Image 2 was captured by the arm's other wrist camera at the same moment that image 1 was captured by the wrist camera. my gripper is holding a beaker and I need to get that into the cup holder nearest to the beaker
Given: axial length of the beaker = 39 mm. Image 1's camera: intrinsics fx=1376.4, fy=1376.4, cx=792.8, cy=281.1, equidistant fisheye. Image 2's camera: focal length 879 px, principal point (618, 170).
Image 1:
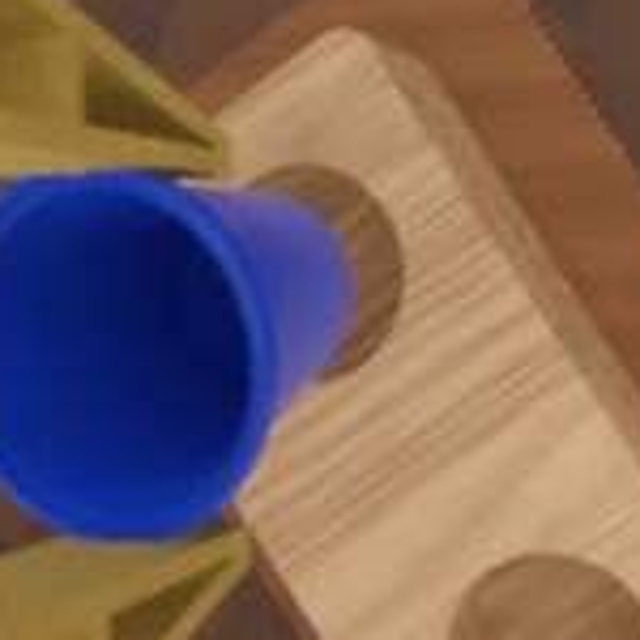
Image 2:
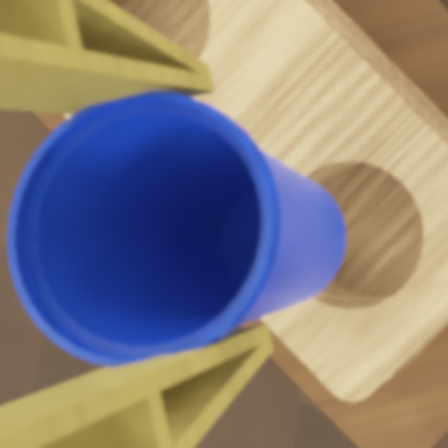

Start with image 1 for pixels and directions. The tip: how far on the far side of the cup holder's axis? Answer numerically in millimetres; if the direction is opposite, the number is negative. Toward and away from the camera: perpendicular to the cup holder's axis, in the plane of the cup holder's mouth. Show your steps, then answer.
Image 1: tip at (263, 290), cup holder at (301, 274)
Image 2: tip at (282, 240), cup holder at (350, 235)
Let g be the gap along the axis, d the offset away from image 1's camera, and s the offset downward in image 1
s ≈ 1.8 mm
In image 1 it looks 4.4 mm out along the axis: 0.39 g + 0.92 d - 0.01 s = 4.4
In image 2 it looks 10.9 mm out along the axis: 0.34 g - 0.94 d - 0.02 s = 10.9
Solving: g = 20.9 mm, d = -4.1 mm
Final answer: -4.1
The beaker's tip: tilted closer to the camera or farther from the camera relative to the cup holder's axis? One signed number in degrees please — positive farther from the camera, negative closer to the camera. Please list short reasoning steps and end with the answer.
Tip at (263, 290)
30 mm back along its center line: (141, 339)
If it were straight, that would be at (135, 295)
The difference has a component of 2.4 px closer to the camera
At about 8.97 px/mm, that's 2.4 / 8.97 = 0.3 mm
Its back end leans asin(0.3 / 30) = 1° that way, so its tip points farther from the camera
Final answer: 1
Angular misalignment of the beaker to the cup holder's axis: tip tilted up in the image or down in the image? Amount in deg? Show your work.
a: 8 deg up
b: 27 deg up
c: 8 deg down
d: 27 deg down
Tip at (263, 290)
30 mm back along its center line: (141, 339)
If it were straight, that would be at (135, 295)
The difference has a component of 44.1 px down in the image
At about 10.72 px/mm, that's 44.1 / 10.72 = 4.1 mm
Its back end leans asin(4.1 / 30) = 8° that way, so its tip points up in the image
Final answer: a
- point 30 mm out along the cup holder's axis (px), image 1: (197, 276)
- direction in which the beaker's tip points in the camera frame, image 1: [0.03, -0.15, 0.99]
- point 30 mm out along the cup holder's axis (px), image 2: (285, 251)
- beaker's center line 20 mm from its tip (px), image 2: (219, 234)
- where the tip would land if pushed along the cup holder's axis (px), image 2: (328, 230)
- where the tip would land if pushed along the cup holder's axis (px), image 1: (330, 287)
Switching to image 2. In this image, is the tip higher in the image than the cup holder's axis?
yes
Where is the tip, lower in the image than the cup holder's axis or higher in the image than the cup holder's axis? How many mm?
1.8 mm higher
